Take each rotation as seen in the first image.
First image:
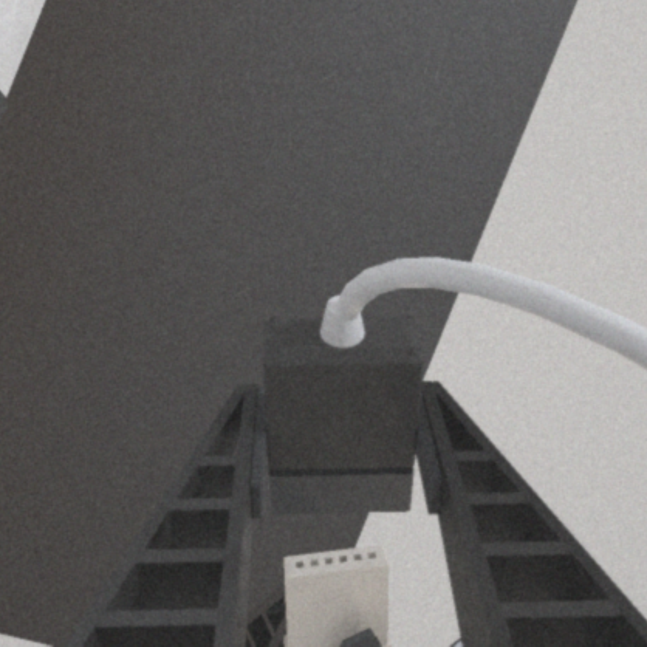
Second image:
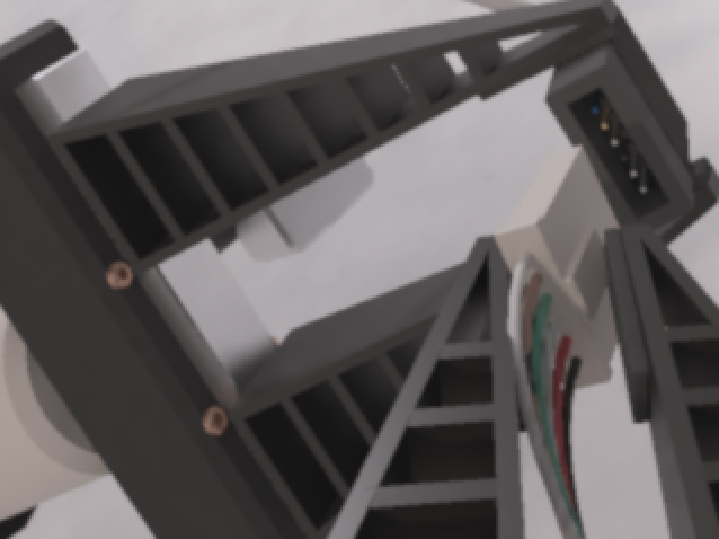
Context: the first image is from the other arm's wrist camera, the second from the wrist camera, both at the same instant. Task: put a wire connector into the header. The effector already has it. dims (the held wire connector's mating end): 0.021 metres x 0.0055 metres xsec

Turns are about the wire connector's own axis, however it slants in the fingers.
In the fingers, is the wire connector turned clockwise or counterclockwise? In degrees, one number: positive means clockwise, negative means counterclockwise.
22
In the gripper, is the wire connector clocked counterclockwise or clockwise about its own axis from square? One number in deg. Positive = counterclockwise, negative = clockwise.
-22
